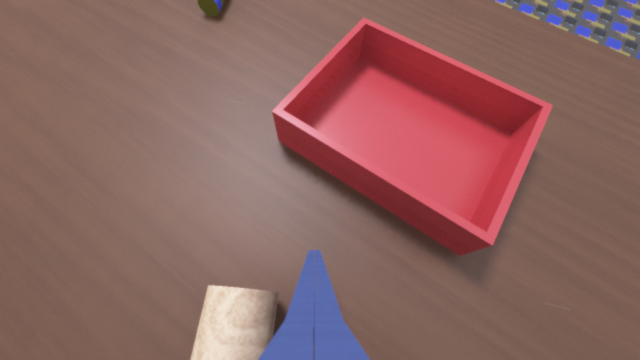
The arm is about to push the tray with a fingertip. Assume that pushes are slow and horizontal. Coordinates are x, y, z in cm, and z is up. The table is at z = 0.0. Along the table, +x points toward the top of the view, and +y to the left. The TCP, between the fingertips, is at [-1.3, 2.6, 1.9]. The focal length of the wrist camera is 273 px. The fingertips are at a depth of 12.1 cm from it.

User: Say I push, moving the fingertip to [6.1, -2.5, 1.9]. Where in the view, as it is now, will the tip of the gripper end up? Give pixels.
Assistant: [406, 124]

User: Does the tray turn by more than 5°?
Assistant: No.

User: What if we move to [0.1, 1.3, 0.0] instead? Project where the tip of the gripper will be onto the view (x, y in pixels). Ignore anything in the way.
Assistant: [338, 238]

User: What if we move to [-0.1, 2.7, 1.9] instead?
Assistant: [313, 234]
